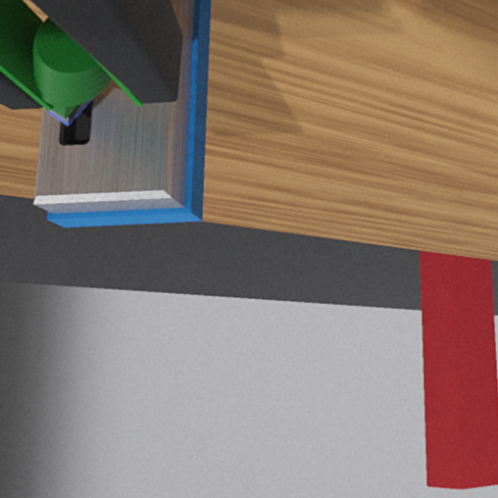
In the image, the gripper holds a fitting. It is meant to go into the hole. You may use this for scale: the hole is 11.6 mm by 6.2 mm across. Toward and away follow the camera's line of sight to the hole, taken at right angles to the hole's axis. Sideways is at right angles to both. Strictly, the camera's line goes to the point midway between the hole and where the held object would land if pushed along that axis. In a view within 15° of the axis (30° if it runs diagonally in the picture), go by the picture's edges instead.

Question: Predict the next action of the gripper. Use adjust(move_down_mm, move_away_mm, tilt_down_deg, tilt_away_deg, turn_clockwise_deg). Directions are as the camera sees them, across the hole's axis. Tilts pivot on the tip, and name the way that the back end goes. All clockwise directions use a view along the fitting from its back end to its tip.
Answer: adjust(1.6, -1.2, 18, 26, -31)
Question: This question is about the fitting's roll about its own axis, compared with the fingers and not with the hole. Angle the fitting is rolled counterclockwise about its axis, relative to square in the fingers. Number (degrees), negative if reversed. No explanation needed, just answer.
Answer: -31
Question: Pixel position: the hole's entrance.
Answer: [76, 119]
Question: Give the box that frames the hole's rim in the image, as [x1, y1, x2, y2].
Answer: [61, 96, 91, 143]
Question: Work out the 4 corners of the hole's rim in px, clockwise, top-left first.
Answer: [65, 97], [91, 96], [87, 142], [61, 143]
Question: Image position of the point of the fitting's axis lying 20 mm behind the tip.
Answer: [76, 73]
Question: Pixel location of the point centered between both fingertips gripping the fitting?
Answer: [100, 73]
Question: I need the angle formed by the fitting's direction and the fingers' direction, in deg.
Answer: 32
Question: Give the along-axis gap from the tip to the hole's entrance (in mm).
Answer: 1.8
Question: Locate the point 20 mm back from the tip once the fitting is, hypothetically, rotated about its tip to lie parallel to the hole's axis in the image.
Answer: [18, 67]
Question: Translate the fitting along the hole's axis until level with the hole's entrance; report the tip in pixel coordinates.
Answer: [76, 111]
